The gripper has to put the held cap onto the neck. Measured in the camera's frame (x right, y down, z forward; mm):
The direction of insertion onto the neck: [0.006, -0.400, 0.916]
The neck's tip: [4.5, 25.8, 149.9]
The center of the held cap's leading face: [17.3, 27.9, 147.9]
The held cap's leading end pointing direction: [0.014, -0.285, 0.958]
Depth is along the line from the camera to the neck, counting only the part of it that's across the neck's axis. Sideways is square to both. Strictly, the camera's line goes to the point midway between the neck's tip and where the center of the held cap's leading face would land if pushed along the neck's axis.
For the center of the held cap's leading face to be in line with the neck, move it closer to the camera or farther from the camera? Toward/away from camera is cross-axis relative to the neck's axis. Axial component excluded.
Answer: Closer
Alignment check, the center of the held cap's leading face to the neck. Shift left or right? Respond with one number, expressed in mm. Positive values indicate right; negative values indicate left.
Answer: -12.6
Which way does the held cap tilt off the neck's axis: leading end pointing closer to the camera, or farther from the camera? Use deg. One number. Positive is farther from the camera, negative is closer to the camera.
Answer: +7
